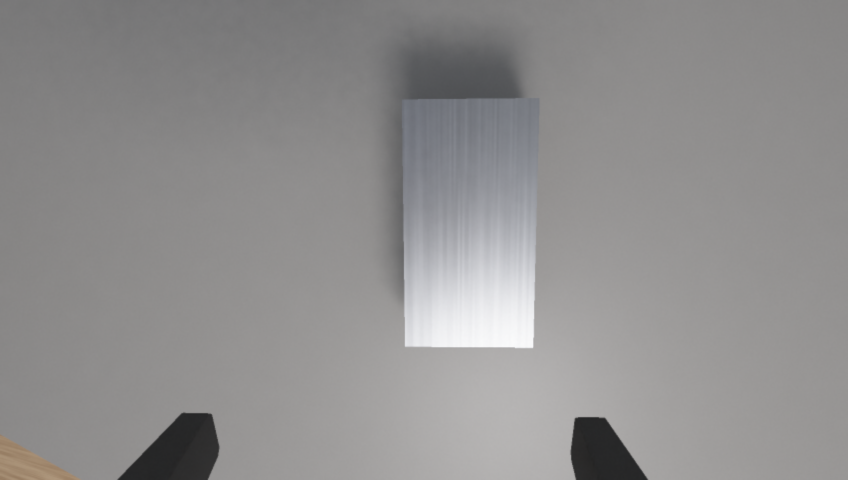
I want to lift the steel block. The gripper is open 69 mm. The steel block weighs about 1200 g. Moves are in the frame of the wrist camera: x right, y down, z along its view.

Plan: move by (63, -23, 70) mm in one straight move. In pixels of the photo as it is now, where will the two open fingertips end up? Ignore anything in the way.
(492, 285) and (710, 285)

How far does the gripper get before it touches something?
All the way
